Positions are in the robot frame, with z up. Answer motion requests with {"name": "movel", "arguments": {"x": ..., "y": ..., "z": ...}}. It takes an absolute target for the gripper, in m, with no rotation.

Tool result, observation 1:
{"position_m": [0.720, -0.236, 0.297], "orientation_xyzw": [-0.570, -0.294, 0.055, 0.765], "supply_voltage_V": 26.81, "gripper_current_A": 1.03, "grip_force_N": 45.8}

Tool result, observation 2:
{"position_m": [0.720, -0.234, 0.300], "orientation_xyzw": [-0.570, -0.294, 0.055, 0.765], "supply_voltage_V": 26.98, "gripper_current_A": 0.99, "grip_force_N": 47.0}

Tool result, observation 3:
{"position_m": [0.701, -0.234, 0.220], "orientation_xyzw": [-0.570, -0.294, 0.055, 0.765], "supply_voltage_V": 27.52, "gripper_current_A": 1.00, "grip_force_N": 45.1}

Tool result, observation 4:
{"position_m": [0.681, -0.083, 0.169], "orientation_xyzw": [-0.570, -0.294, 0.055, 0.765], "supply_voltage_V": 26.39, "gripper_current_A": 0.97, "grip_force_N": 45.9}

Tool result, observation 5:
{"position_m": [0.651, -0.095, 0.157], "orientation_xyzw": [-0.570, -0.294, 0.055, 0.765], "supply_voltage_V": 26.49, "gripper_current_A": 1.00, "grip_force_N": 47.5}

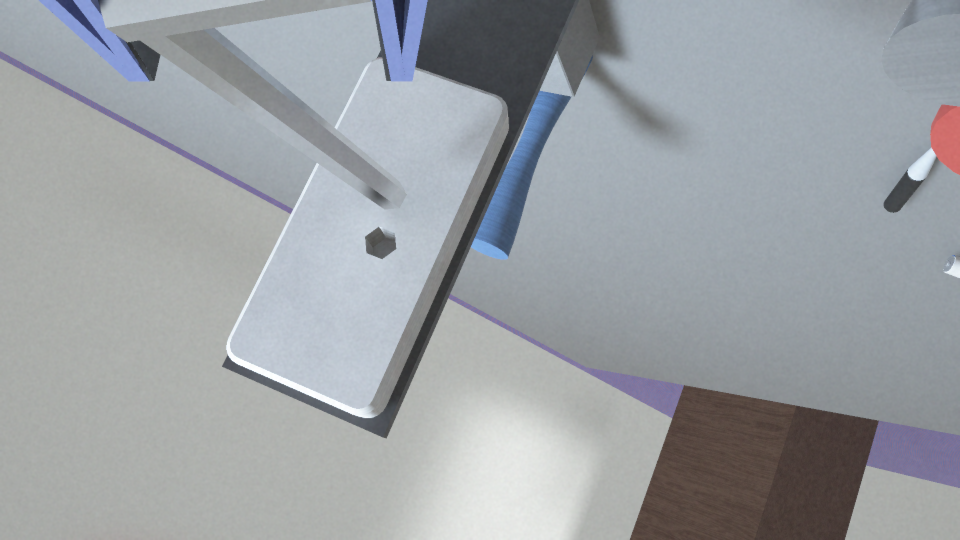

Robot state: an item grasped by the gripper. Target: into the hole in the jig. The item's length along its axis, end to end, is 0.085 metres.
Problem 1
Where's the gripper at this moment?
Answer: [0.651, -0.095, 0.157]
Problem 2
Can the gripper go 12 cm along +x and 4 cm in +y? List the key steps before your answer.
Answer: Now at [0.651, -0.095, 0.157]
Move by [0.120, 0.040, 0.000]
x: 0.651 + 0.120 = 0.771
y: -0.095 + 0.040 = -0.055
z: 0.157 + 0.000 = 0.157
Answer: {"name": "movel", "arguments": {"x": 0.771, "y": -0.055, "z": 0.157}}
